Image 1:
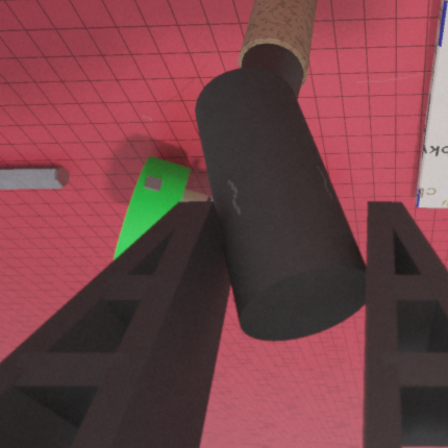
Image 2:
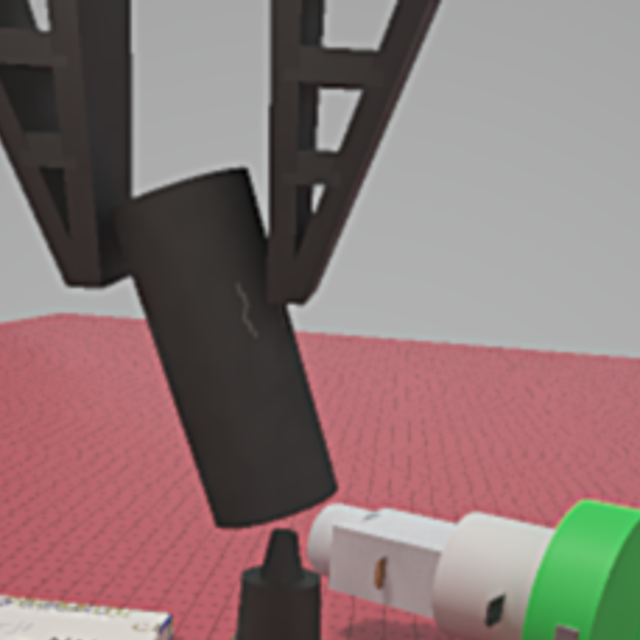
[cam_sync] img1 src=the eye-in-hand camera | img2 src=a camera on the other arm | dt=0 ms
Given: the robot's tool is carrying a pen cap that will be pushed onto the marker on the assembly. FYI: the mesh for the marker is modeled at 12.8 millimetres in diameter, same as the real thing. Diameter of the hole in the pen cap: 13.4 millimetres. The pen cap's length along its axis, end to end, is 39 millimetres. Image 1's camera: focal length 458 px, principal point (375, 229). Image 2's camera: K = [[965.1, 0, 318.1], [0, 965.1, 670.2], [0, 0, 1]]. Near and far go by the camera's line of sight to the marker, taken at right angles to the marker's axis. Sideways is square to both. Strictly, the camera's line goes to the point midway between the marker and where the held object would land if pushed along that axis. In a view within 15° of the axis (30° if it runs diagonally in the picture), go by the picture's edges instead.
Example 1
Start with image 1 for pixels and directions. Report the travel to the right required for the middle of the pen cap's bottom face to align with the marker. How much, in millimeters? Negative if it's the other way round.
2.8
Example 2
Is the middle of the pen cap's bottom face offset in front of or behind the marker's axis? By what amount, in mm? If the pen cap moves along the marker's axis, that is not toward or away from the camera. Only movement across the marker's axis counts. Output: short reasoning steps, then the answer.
Image 1: leading end at (247, 110), marker at (261, 124)
Image 2: leading end at (277, 507), marker at (284, 531)
Let g be the gap along the axis, d the offset away from image 1's camera, and s the offset to the right in image 1
s ≈ -2.8 mm
In image 1 it looks -1.7 mm out along the axis: 0.7 g + 0.72 d + 0.02 s = -1.7
In image 2 it looks 3.1 mm out along the axis: 0.96 g + 0.23 d + 0.13 s = 3.1
Solving: g = 5.4 mm, d = -7.6 mm
Answer: In front, 7.6 mm
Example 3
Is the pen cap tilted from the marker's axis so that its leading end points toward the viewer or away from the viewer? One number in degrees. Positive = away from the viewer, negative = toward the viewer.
8
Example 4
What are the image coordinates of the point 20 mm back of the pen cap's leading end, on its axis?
(274, 197)
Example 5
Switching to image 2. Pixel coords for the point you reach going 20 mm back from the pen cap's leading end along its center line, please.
(229, 352)
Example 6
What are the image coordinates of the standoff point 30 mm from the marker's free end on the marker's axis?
(297, 303)
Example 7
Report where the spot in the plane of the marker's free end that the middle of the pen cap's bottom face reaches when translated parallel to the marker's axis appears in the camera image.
(275, 547)
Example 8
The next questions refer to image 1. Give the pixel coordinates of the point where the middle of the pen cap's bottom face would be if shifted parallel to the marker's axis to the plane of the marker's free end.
(252, 90)
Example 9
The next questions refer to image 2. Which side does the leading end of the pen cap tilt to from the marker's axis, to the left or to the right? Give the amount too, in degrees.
Right, 20°
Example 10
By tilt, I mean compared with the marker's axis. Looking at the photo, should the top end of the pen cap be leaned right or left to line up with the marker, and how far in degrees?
Right, 20°
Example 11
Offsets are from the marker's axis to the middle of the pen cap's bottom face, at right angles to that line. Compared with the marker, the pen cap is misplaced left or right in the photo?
Left
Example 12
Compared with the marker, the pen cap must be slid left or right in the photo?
Right
